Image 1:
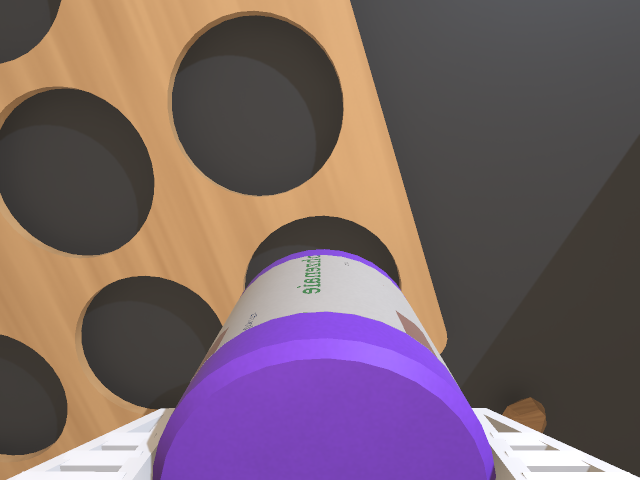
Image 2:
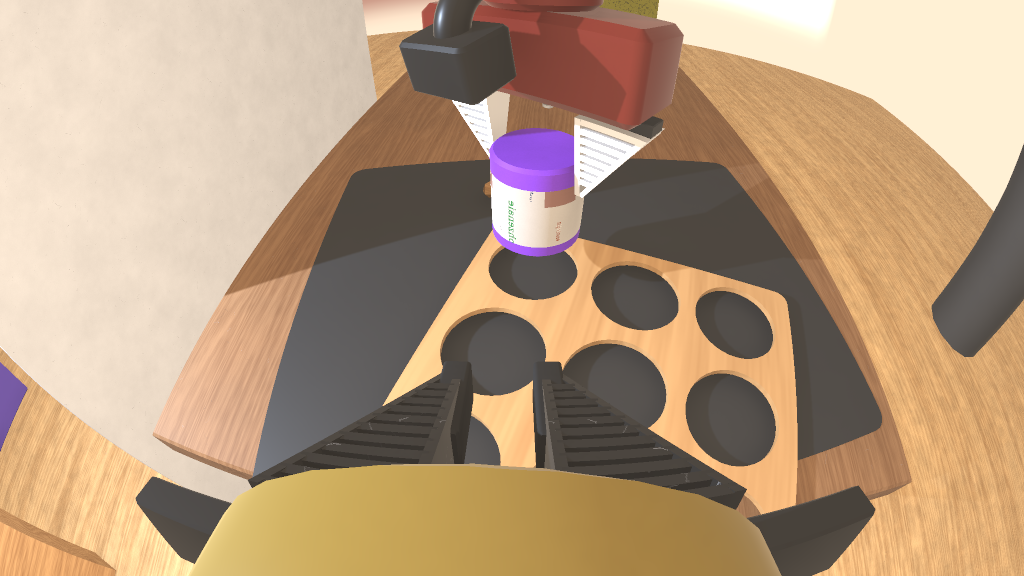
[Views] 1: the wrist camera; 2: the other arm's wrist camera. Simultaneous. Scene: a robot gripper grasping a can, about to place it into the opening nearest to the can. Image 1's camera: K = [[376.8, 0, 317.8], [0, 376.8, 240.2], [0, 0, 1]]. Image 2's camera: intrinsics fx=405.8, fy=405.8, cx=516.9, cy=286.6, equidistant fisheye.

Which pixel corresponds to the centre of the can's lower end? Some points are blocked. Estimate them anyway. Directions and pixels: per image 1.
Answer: (322, 334)
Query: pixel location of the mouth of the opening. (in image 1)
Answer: (322, 294)
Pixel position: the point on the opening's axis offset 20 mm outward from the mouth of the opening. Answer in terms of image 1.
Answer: (322, 316)
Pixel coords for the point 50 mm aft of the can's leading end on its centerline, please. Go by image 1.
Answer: (323, 467)
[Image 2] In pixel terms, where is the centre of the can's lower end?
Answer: (536, 229)
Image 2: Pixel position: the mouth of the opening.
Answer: (533, 266)
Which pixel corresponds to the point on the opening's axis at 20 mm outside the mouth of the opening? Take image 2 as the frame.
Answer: (534, 243)
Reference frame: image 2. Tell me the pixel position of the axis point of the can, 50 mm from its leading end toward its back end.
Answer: (539, 159)
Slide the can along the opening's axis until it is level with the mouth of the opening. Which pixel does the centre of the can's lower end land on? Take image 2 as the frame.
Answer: (534, 265)
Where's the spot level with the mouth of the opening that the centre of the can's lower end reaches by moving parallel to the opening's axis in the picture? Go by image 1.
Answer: (322, 297)
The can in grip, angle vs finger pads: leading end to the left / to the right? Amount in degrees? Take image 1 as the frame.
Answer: 0 degrees
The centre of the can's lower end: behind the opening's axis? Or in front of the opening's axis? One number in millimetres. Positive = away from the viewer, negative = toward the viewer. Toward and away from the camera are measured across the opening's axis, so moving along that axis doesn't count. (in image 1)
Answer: 1.2
